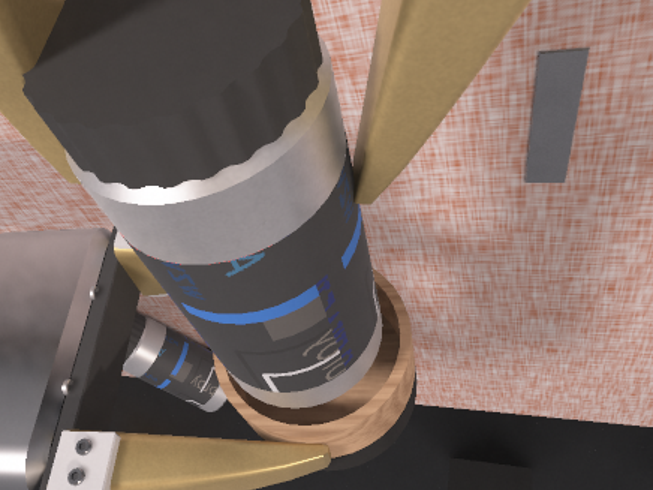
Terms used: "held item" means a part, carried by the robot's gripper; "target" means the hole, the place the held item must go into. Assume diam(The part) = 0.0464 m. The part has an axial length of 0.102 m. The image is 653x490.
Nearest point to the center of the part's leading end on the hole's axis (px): [301, 321]

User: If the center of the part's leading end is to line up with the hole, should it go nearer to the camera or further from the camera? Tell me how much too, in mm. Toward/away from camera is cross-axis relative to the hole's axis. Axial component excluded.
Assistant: Further, 3.3 mm

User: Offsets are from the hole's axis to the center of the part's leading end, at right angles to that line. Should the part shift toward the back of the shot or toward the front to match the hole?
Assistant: Toward the back
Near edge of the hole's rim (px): [344, 416]
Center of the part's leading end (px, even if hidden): [301, 332]
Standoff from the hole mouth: 10.3 mm
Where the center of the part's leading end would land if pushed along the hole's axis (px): [308, 347]
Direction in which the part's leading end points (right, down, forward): [0.25, 0.55, 0.80]
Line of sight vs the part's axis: 29°
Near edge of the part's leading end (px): [329, 396]
